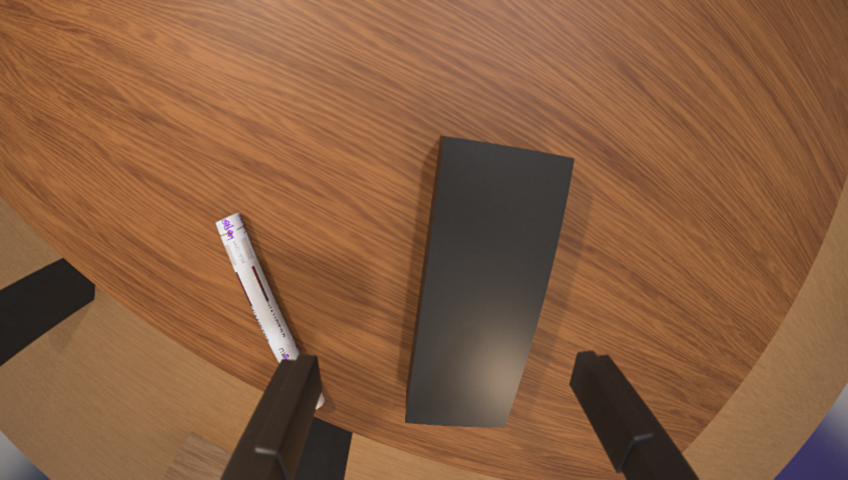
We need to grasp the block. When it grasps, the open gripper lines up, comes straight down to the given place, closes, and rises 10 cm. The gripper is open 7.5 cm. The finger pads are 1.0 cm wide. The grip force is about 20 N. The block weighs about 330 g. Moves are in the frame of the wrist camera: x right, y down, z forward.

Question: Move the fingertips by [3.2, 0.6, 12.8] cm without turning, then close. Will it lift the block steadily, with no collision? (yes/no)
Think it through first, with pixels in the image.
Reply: Open fingertips: [427, 311] and [542, 309]
Their height above the table: -0.2 cm
Way in: a finger hits the block at [419, 350].
Answer: no

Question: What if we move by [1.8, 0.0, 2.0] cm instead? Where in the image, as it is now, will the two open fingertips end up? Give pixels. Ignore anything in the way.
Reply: [387, 355] and [595, 347]

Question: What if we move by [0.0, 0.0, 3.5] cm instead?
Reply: [344, 341] and [539, 339]
